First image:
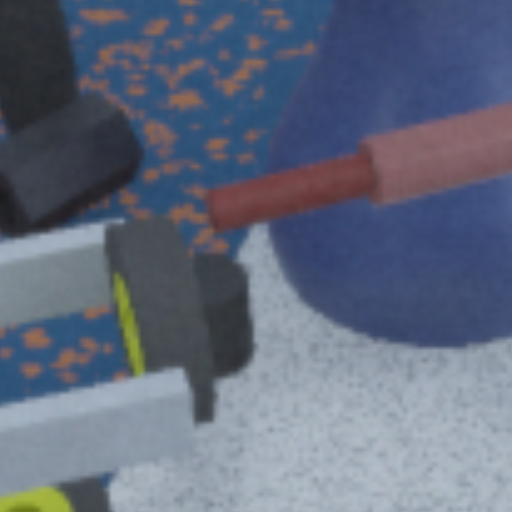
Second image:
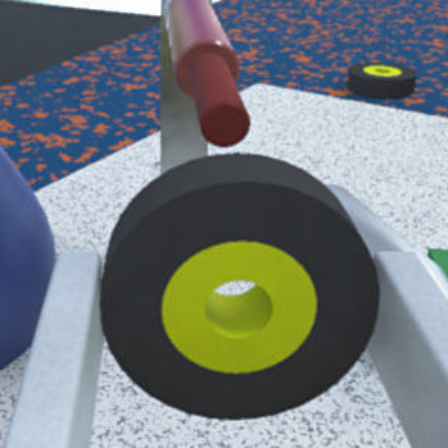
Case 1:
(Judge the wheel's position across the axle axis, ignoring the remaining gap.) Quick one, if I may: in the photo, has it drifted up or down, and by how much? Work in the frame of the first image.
Down, 19.0 mm
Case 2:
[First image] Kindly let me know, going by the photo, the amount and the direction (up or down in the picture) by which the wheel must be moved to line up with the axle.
Up, 19.0 mm
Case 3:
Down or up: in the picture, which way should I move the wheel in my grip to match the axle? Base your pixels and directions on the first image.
up
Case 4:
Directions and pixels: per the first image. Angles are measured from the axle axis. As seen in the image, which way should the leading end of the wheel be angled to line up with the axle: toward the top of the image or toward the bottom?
top
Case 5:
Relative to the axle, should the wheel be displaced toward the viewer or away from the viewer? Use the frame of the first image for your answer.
Toward the viewer
